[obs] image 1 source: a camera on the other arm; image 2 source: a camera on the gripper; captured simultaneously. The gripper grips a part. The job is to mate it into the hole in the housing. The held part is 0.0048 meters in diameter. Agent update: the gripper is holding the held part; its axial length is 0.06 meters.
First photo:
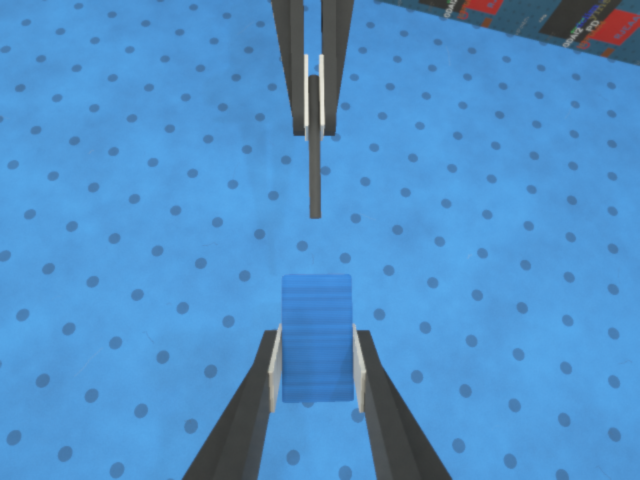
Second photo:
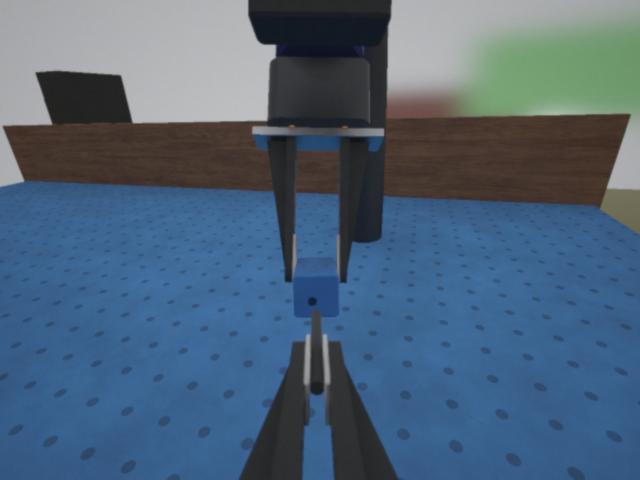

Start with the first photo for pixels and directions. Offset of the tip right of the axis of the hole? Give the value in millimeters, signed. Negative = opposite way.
-2.2

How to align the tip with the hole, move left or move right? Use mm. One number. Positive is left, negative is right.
-2.2

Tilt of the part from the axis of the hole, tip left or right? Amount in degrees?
0°

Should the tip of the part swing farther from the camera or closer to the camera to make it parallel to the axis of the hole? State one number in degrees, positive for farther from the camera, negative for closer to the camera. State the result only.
0

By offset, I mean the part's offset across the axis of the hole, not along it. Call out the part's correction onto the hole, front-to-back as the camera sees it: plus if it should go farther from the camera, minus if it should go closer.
+2.2 mm

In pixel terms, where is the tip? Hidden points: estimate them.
(315, 218)

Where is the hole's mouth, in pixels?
(321, 274)

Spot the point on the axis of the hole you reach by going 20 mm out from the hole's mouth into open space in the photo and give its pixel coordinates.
(320, 225)

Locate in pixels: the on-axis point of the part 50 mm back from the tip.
(313, 99)

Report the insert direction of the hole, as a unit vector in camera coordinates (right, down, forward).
[0.01, 1.00, -0.08]

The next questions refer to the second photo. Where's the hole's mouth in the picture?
(312, 302)

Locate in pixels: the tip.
(316, 314)

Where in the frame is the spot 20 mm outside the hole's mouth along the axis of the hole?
(311, 316)

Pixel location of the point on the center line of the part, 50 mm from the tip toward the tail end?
(316, 371)

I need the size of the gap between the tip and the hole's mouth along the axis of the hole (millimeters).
22.8 mm

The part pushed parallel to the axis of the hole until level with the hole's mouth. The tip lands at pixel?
(316, 298)

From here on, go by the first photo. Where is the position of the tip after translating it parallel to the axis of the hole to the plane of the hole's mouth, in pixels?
(316, 274)
